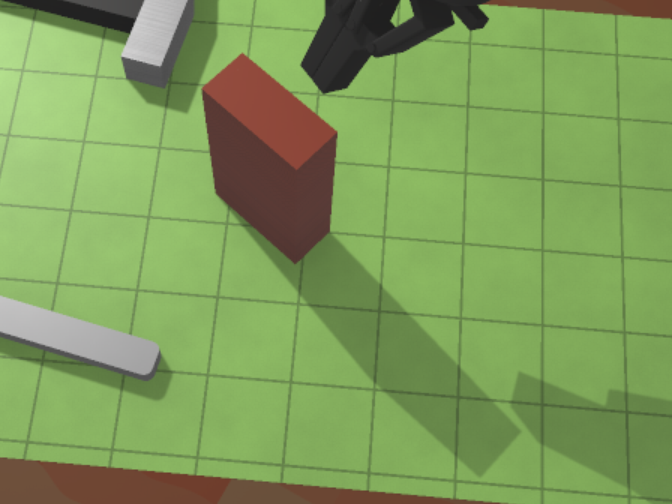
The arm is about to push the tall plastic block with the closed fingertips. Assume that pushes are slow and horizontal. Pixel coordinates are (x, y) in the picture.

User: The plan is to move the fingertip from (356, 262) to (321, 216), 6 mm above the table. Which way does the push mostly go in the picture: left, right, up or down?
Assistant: up

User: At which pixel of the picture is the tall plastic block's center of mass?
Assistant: (270, 165)

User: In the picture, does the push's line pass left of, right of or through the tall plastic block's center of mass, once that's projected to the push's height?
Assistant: Right of it

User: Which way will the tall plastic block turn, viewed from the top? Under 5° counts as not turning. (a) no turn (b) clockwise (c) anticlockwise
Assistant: c
